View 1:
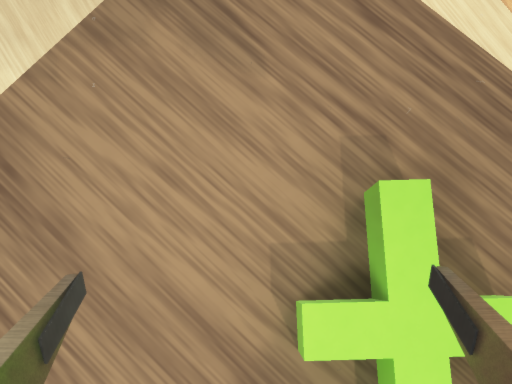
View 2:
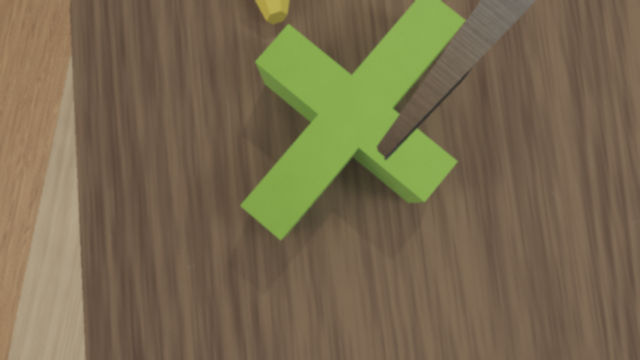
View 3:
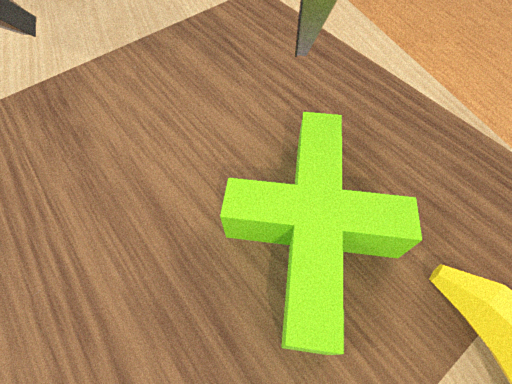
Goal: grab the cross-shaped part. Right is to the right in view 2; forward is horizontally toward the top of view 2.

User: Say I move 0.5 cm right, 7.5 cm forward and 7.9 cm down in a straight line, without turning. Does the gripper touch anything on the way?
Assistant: No
